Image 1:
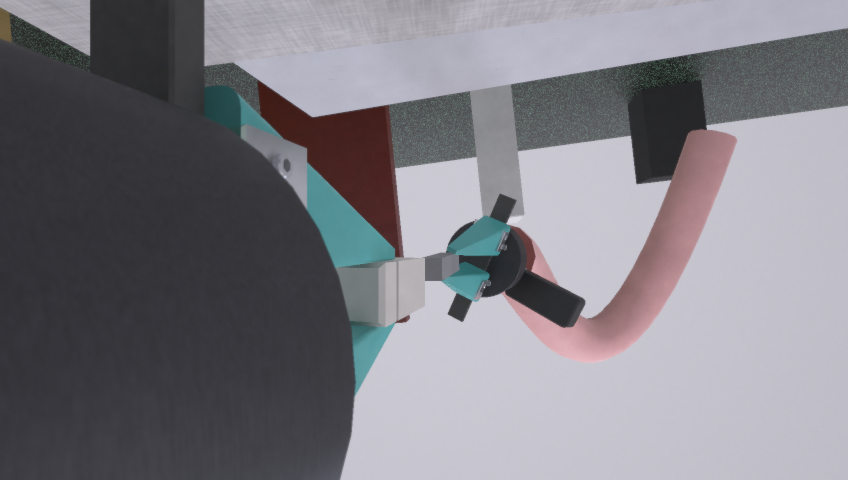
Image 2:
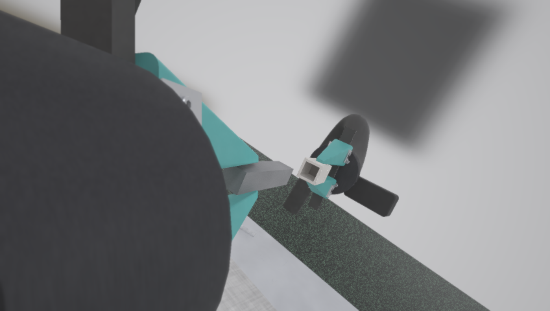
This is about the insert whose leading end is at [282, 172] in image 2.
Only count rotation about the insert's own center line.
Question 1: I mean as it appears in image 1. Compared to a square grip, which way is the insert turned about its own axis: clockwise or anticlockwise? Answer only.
Anticlockwise
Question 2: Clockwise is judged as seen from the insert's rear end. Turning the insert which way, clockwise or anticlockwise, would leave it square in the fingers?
Anticlockwise
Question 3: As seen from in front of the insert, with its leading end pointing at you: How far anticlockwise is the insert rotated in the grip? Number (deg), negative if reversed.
24.6
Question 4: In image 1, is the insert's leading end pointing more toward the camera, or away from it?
Toward
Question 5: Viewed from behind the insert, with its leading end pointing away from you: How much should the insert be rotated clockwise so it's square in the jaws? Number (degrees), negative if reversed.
-24.6
